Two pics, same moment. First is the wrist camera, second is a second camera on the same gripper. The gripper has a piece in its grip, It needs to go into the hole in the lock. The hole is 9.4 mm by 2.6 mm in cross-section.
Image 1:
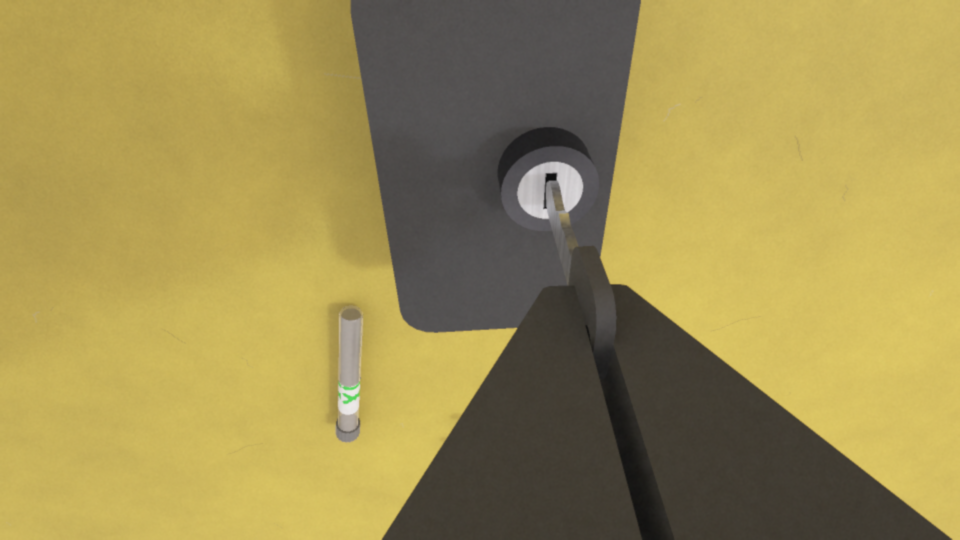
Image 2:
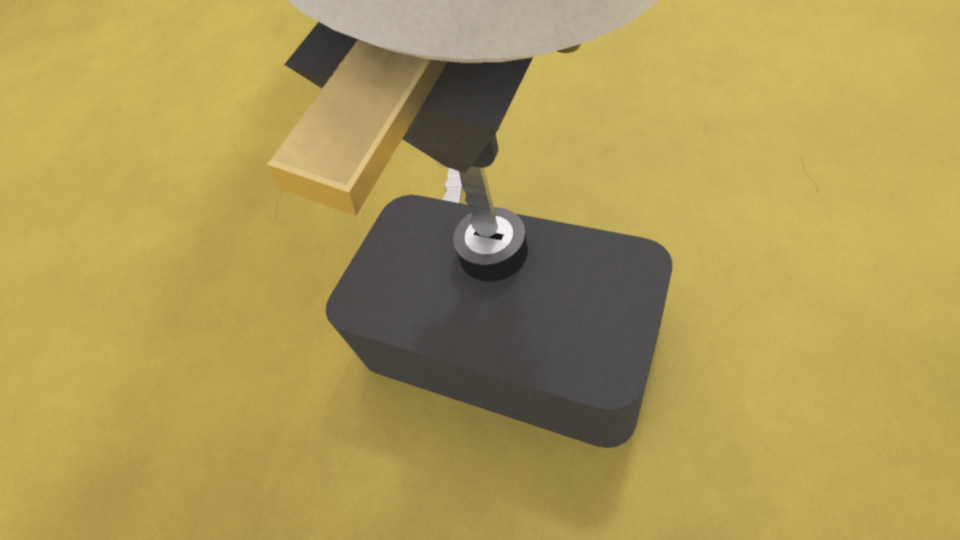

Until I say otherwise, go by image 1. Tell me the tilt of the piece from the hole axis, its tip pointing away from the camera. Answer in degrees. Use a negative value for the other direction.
0
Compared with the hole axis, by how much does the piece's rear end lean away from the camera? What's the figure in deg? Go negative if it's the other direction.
0
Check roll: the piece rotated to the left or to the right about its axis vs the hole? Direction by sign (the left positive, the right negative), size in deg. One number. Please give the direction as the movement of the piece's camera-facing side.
0
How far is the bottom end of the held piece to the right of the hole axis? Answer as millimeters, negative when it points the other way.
0.3
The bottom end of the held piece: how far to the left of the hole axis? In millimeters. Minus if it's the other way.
-0.3
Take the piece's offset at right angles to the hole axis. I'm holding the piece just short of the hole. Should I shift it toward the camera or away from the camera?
I should shift it away from the camera.
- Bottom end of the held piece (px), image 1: (550, 187)
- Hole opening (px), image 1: (550, 191)
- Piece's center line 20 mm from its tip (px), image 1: (567, 241)
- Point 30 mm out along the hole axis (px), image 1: (576, 279)
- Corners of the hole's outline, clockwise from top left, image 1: (545, 172), (557, 172), (554, 208), (543, 209)
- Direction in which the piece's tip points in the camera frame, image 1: [-0.06, -0.64, 0.77]
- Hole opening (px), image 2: (488, 234)
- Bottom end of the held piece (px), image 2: (485, 233)
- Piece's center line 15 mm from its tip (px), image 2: (476, 200)
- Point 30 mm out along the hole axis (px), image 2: (470, 162)
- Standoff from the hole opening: 0.2 mm
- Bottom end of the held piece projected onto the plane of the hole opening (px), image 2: (485, 234)
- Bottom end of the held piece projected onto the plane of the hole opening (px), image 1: (550, 187)
